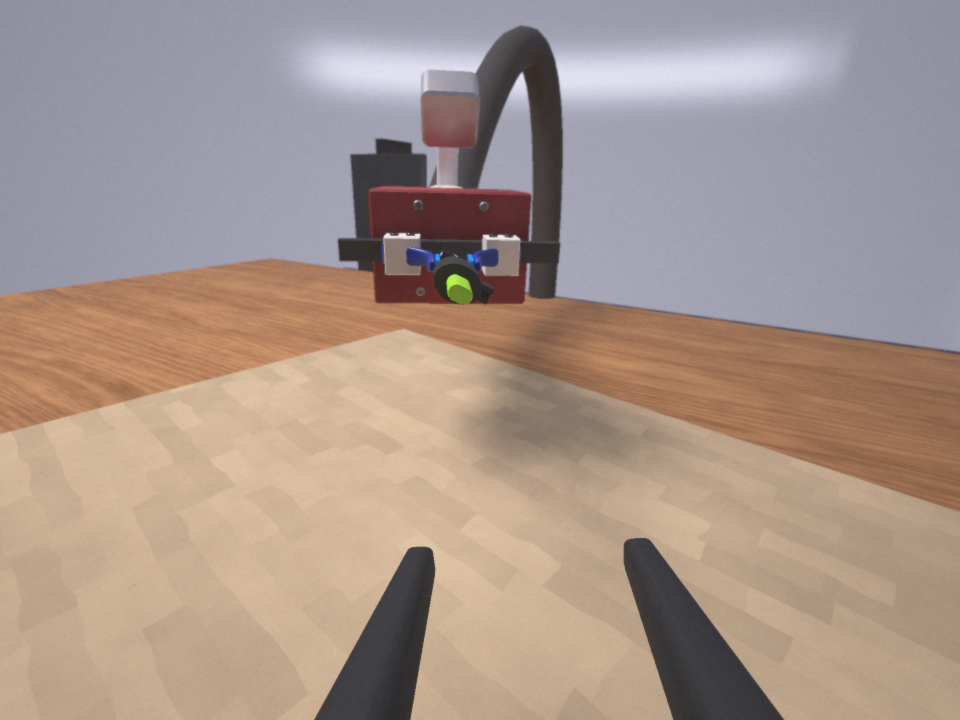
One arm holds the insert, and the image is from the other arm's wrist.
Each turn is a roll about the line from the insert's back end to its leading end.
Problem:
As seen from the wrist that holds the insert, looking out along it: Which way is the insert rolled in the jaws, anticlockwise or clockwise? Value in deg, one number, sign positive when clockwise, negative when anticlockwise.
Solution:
-27

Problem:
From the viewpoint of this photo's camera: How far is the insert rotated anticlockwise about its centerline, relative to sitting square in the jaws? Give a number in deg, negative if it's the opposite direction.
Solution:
-27

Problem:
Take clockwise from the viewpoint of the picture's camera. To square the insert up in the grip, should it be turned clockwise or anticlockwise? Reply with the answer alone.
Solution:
Anticlockwise
